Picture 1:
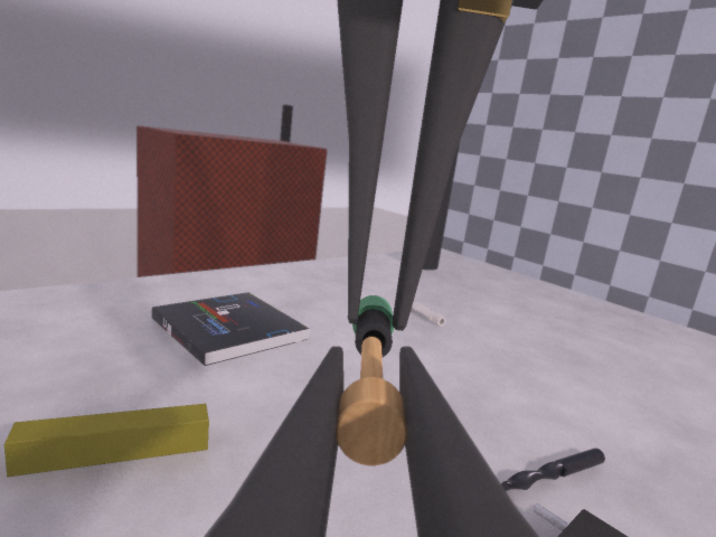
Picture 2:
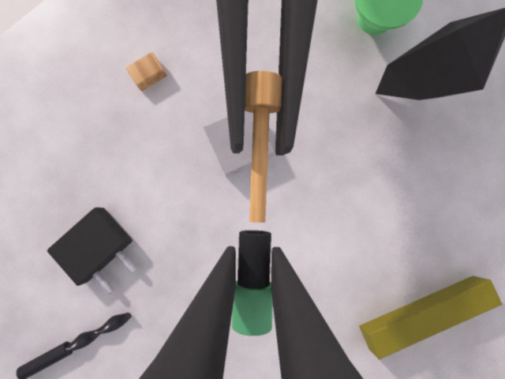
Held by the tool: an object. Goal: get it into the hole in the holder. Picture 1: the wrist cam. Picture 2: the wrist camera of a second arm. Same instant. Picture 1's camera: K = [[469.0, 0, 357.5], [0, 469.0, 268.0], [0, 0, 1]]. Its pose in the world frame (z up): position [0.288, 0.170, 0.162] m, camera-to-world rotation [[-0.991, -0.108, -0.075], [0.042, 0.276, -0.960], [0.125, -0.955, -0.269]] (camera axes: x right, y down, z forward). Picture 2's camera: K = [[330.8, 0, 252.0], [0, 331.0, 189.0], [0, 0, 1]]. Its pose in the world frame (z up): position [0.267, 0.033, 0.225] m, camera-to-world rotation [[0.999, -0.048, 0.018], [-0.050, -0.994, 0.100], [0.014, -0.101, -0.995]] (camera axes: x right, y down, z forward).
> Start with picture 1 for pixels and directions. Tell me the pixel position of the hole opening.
(373, 342)

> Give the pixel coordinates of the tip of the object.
(371, 346)

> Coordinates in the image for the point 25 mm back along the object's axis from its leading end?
(371, 376)

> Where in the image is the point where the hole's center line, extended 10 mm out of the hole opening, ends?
(373, 352)

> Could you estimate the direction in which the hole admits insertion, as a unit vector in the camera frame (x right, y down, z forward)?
[0.03, -0.16, 0.99]

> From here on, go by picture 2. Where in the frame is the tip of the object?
(257, 221)

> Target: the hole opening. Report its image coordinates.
(255, 232)

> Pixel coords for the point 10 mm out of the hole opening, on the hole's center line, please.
(256, 205)

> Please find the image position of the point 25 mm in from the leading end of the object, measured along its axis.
(259, 155)

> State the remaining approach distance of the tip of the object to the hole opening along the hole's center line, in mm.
3.9 mm

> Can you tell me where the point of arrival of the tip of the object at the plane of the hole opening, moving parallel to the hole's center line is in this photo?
(257, 232)

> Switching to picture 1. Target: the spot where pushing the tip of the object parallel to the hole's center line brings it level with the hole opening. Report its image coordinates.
(371, 342)

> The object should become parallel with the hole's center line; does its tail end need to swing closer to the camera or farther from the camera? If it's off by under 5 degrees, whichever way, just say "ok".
ok

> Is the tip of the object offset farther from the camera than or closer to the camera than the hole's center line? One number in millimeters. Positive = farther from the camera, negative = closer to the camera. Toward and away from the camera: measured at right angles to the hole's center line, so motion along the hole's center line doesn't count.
0.0
